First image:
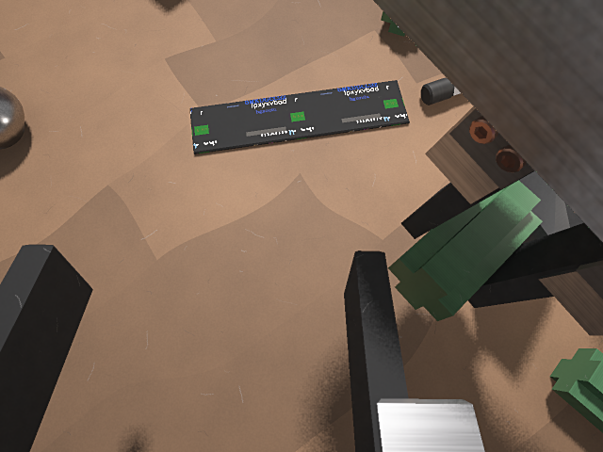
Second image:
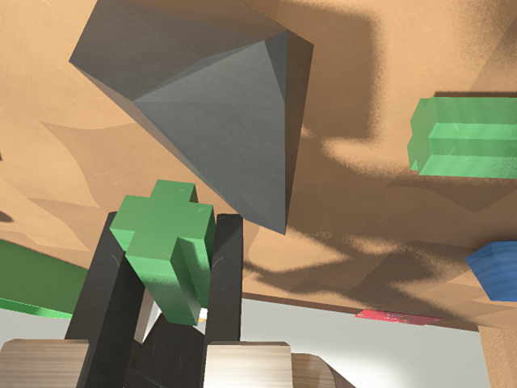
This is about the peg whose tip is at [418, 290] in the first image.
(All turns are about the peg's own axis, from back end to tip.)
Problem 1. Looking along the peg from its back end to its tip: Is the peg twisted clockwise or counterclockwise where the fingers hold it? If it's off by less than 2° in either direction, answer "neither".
clockwise
